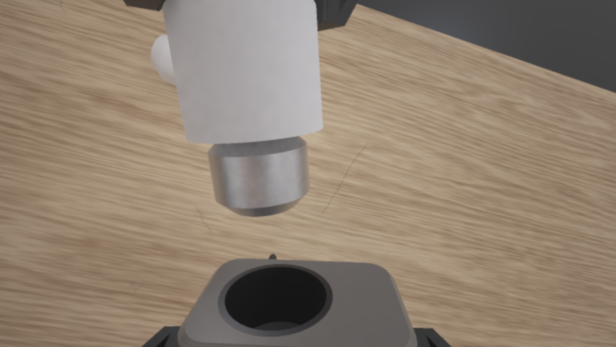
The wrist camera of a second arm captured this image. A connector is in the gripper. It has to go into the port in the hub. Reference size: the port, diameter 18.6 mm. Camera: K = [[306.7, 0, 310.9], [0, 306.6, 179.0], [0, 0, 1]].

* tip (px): (265, 204)
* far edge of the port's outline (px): (275, 267)
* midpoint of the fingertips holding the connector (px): (242, 16)
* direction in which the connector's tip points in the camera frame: [0.07, 0.96, 0.28]
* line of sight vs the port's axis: 54.3°
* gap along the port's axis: 15.2 mm
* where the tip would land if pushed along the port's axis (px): (266, 273)
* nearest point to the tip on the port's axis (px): (275, 217)

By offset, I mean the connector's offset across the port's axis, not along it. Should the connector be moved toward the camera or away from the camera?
toward the camera

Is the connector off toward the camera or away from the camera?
away from the camera

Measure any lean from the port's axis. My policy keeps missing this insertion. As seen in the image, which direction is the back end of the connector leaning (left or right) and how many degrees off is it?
Left, 4.8 degrees

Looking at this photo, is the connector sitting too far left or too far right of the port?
It's sitting too far left.

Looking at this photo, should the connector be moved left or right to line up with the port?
It should be moved right.
